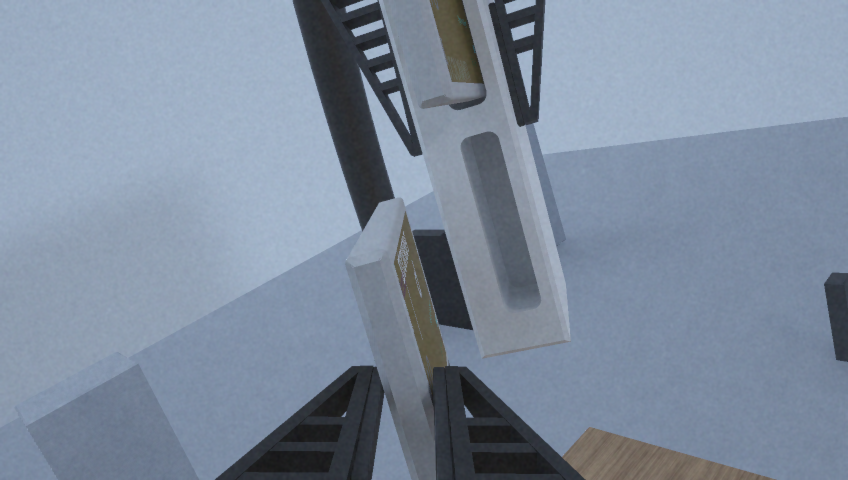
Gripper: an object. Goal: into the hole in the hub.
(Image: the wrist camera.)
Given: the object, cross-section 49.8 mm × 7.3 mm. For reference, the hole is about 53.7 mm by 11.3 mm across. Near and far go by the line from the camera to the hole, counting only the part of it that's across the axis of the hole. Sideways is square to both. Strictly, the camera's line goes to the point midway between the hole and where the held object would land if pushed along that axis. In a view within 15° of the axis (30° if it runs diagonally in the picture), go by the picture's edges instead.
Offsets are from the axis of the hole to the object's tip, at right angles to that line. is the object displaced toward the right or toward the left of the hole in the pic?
toward the left

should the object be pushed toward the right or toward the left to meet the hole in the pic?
toward the right

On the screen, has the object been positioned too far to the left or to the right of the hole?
It has been positioned too far to the left.

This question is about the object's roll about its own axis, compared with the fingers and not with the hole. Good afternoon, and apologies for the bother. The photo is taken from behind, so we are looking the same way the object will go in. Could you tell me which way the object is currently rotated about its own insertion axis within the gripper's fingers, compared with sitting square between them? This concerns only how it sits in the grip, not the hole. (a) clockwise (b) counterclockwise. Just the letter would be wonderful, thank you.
b

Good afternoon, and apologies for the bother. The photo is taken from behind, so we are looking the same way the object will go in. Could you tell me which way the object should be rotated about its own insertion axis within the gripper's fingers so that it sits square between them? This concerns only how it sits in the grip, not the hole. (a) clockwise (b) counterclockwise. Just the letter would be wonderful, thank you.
a

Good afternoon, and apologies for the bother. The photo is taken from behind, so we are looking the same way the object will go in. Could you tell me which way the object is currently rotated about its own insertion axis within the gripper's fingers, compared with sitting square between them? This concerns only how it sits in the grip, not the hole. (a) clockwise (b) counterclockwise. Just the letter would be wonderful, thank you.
b

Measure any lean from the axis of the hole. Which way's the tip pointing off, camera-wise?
Away from the camera.

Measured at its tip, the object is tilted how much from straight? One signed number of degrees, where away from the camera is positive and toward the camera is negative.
+8°

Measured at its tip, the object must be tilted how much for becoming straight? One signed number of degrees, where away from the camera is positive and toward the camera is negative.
-8°

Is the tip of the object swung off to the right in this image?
No.

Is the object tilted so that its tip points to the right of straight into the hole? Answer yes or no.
no

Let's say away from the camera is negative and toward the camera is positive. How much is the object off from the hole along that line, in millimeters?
-25.2 mm

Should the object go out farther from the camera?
No

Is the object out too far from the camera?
Yes
